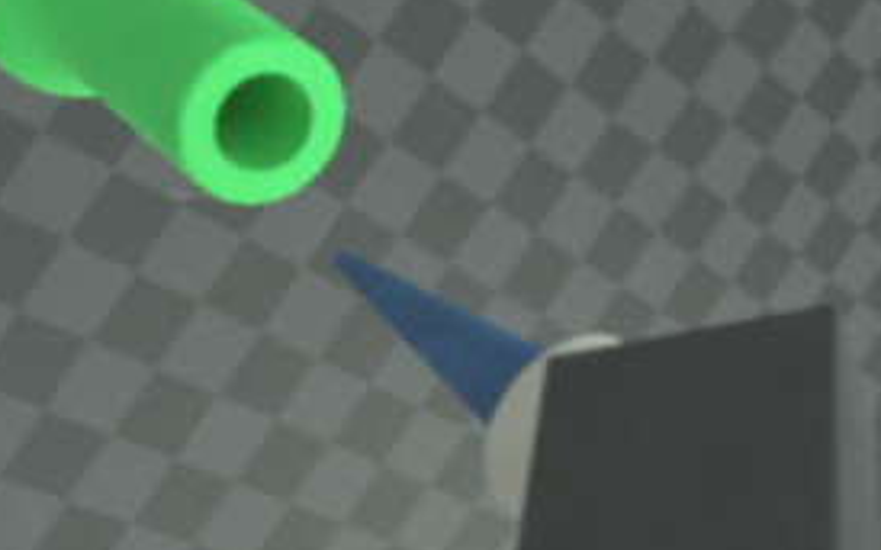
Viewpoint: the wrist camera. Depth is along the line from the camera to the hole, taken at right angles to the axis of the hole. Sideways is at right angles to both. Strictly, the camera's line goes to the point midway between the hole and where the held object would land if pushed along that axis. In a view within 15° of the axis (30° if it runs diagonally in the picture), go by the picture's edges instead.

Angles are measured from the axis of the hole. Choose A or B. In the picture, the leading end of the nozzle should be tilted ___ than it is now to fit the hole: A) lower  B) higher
B
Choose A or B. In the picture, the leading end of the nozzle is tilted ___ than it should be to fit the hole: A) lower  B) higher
A
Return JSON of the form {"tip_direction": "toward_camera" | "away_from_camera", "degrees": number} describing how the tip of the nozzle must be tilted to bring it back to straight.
{"tip_direction": "away_from_camera", "degrees": 3}
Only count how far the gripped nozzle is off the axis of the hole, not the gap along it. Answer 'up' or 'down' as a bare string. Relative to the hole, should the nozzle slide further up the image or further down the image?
up
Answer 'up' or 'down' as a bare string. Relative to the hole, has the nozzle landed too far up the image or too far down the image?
down
